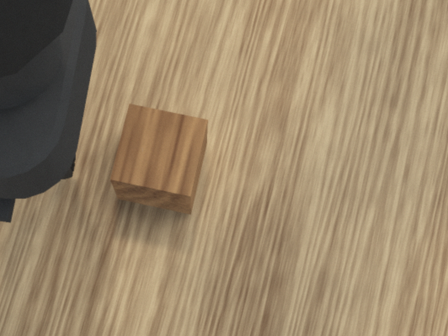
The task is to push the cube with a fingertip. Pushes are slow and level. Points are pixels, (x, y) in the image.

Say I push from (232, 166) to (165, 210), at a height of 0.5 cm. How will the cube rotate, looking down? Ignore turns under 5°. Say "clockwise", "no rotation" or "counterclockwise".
clockwise
